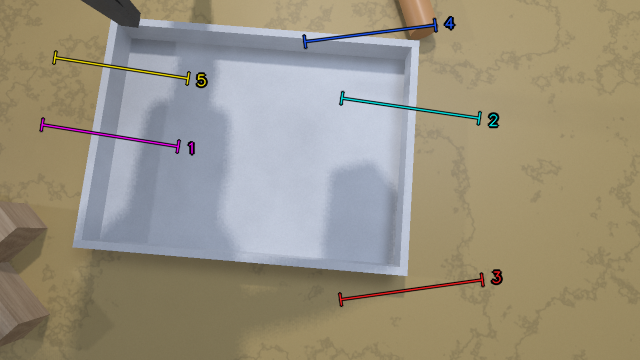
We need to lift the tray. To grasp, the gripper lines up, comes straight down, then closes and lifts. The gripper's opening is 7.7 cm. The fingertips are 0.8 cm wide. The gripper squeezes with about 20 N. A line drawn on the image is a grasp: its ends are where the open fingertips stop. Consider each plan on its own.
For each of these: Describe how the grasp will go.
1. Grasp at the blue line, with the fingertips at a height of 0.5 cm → A finger hits the tray on the way in.
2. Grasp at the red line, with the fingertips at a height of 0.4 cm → The fingers miss it, and close on air.
